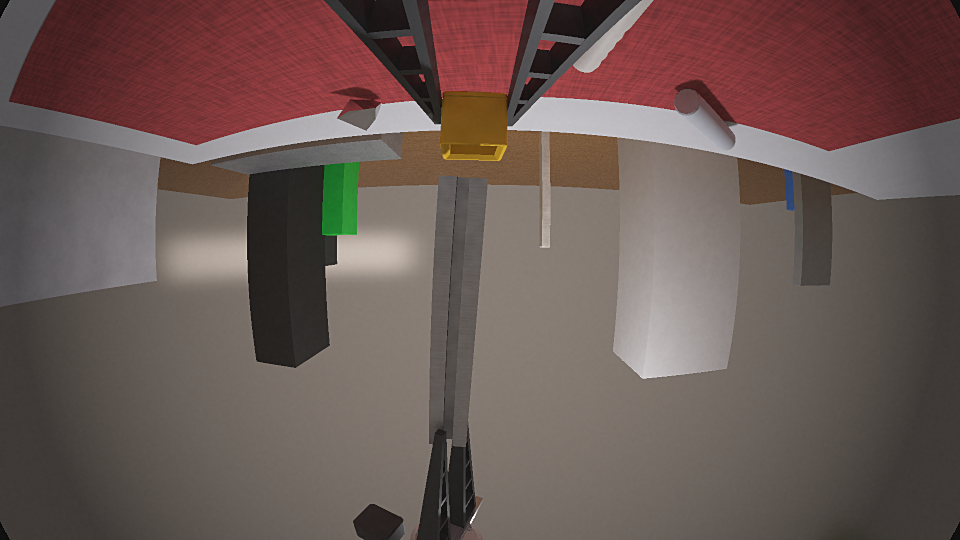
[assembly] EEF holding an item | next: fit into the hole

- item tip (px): [464, 177]
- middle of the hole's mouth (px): [472, 152]
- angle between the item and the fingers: 0.0°
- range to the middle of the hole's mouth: 15.1 cm
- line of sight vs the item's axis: 88.2°
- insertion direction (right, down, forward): [0.02, -1.00, -0.08]
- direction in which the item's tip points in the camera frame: [0.08, -0.97, -0.23]
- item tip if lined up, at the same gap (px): [472, 178]
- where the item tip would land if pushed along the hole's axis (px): [465, 152]
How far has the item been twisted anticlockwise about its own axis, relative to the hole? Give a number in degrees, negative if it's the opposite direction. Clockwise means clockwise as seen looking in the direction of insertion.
2.2
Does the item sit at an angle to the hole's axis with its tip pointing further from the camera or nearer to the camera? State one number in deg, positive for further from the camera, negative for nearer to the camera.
-9.0
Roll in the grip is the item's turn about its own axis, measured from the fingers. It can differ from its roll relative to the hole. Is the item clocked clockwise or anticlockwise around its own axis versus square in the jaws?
clockwise
